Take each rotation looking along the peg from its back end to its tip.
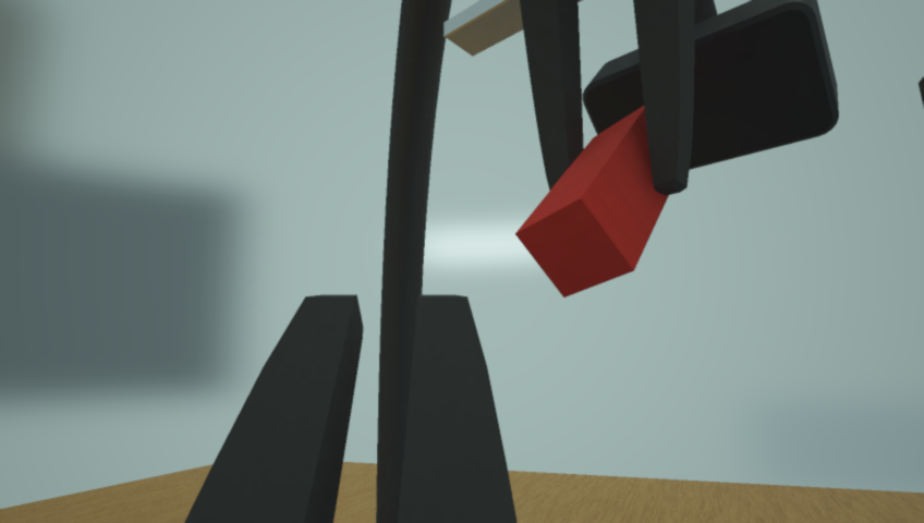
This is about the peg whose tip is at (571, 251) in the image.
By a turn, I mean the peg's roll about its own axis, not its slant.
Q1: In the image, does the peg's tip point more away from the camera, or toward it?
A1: toward
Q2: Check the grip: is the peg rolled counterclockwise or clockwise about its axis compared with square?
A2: clockwise
